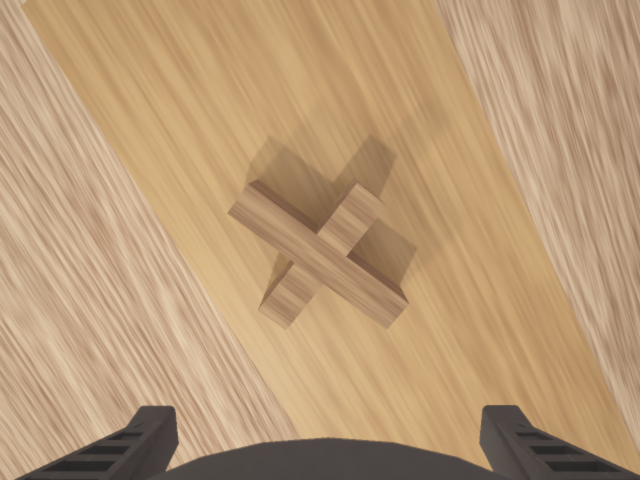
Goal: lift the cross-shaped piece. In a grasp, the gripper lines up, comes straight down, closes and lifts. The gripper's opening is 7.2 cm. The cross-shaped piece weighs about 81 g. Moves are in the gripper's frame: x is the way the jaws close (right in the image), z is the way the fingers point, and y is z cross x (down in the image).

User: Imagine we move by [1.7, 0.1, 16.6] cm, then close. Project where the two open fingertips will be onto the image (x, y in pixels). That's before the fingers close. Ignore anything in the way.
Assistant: [296, 252] and [410, 251]

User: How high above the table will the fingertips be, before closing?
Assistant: 1.2 cm

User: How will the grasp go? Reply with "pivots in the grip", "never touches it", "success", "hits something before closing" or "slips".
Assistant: hits something before closing

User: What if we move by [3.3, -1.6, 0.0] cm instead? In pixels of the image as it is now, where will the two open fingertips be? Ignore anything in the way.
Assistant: [315, 364] and [632, 363]

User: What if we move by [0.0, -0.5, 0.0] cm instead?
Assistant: [176, 407] and [481, 406]

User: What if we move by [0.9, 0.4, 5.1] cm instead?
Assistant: [252, 340] and [450, 339]
